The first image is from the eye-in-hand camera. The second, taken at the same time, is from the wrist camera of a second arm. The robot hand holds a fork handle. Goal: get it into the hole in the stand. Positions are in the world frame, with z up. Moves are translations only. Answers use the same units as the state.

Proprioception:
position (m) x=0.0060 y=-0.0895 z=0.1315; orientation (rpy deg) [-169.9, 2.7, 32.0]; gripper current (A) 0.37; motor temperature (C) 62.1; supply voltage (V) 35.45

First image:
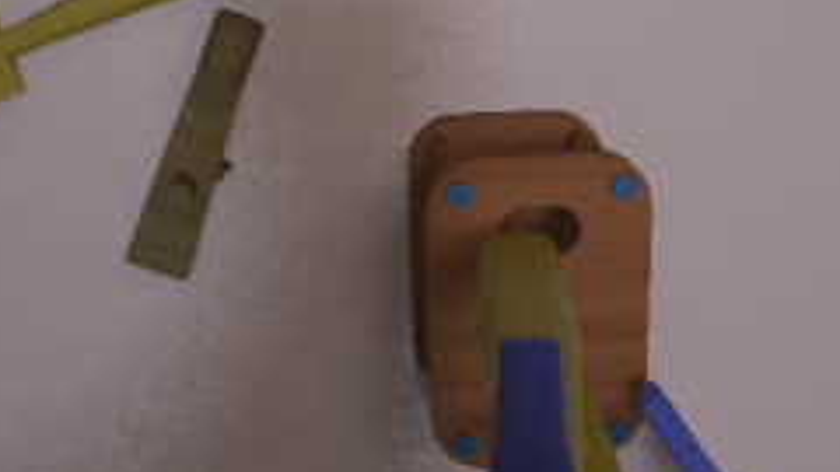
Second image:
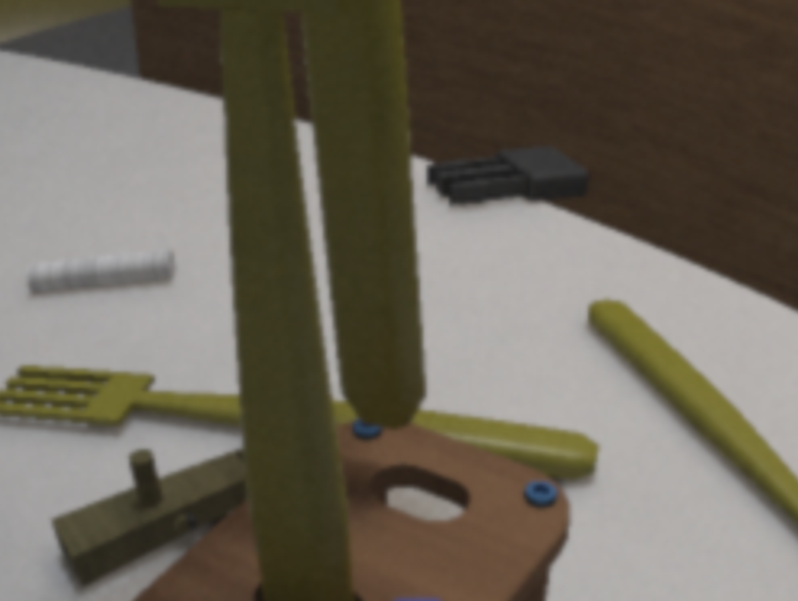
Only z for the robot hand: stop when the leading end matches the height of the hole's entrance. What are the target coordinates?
x=0.0060 y=-0.0895 z=0.1222
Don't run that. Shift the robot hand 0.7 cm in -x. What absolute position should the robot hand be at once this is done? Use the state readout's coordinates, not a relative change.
x=-0.0010 y=-0.0895 z=0.1315
